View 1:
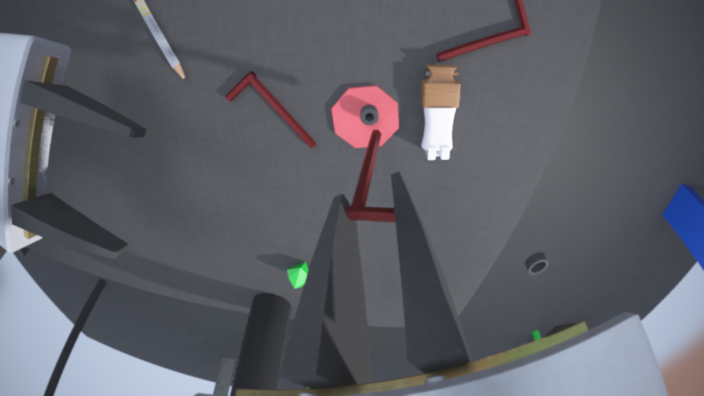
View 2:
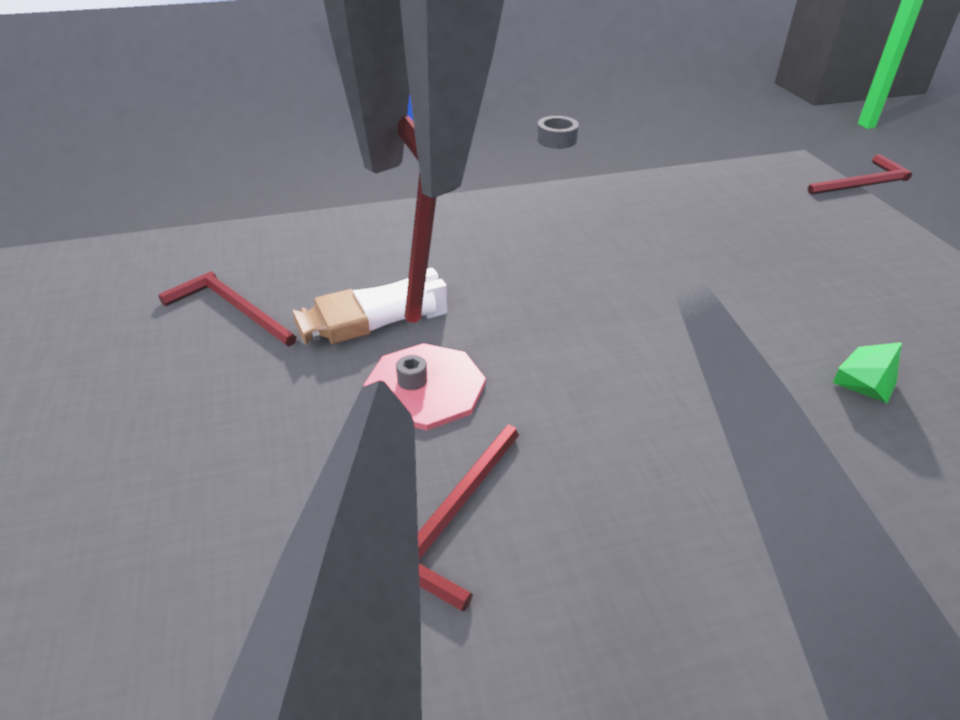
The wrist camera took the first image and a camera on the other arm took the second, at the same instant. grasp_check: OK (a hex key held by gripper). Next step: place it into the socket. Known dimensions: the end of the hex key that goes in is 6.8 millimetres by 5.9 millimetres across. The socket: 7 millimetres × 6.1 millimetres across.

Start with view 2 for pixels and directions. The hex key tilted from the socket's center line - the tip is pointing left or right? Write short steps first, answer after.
Tip at (412, 317)
50 mm back along its center line: (424, 214)
If it were straight, that would be at (404, 203)
The difference has a component of 19.1 px right
At about 2.88 px/mm, that's 19.1 / 2.88 = 6.6 mm
Its tail end leans asin(6.6 / 50) = 8° that way, so its tip points left
Answer: Left
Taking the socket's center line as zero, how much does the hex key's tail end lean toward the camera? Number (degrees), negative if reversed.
8
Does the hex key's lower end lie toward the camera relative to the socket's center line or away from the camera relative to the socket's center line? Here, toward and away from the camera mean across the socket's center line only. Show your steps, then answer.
View 2: tip at (412, 317), socket at (411, 363)
View 1: tip at (376, 133), socket at (369, 117)
Let g be the gap along the axis, d the offset away from view 2's camera, and s the offset to the right in view 2
s ≈ 1.8 mm
In view 2 it looks 18.1 mm out along the axis: 0.76 g + 0.64 d = 18.1
In view 1 it looks 3.6 mm across the axis (right is positive): 0.94 d - 0.34 s = 3.6
Solving: g = 20.0 mm, d = 4.5 mm
Answer: Away
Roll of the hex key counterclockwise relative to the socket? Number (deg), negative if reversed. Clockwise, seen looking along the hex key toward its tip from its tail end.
-22
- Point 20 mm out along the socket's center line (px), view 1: (370, 129)
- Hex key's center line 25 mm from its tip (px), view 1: (370, 155)
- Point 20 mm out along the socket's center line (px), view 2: (408, 324)
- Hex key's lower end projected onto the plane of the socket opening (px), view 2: (415, 356)
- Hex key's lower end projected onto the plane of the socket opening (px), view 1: (374, 121)
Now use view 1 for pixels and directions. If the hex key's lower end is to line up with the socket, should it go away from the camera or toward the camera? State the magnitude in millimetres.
Toward, 3.3 mm
